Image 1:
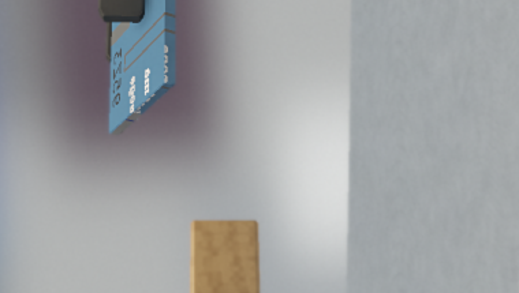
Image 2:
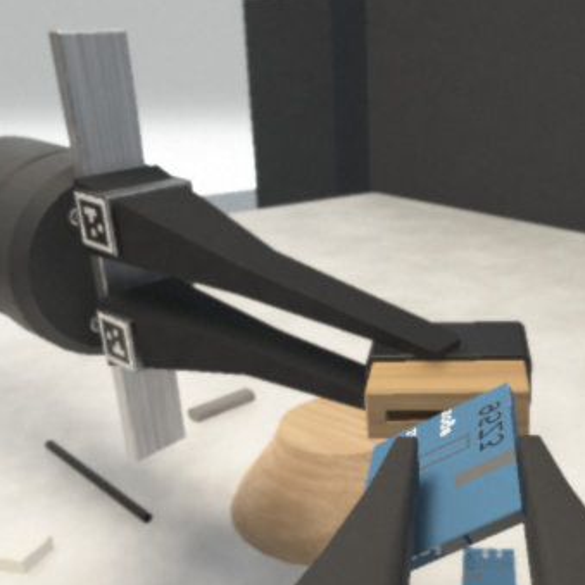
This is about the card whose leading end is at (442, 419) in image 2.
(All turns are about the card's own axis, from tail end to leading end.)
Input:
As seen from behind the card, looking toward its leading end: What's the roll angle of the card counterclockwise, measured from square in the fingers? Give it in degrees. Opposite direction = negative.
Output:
28
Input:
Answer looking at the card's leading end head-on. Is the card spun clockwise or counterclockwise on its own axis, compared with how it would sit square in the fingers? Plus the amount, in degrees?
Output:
28° clockwise
